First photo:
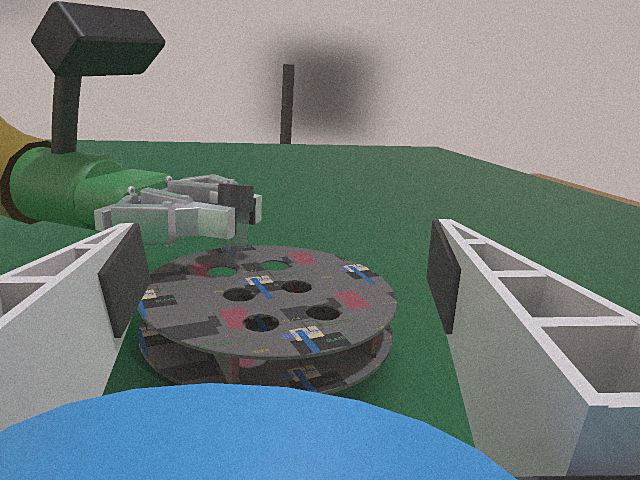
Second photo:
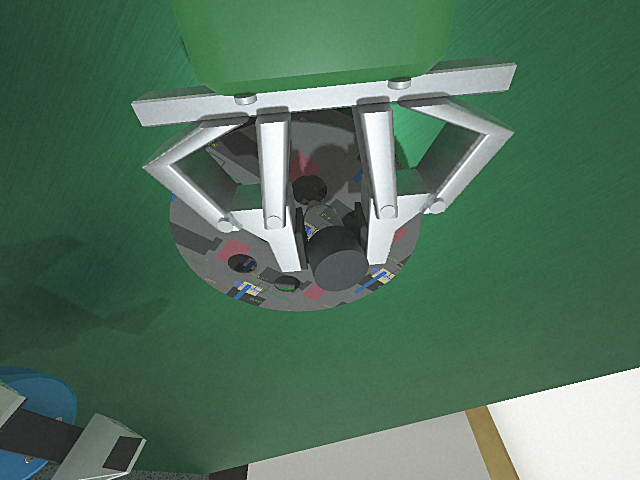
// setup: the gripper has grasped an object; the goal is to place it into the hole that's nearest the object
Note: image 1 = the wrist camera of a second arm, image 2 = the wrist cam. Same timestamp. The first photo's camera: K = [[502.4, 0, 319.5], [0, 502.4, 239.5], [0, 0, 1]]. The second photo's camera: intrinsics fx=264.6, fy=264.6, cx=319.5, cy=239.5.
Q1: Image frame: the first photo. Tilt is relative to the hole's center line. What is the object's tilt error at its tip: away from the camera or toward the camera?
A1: The tip is off by 11° toward the camera.
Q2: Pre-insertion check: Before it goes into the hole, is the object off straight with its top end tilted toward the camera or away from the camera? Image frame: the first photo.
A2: Its top end is tilted 11° away from the camera.
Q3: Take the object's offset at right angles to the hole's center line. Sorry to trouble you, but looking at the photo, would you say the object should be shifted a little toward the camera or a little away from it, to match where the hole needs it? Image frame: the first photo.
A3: away
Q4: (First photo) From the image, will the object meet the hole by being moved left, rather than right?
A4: Yes
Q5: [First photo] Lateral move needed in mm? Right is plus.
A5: -5.2 mm
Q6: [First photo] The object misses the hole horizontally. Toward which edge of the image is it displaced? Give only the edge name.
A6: right
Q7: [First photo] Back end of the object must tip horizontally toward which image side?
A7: Left
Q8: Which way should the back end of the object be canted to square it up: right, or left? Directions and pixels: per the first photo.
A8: It should be canted left.
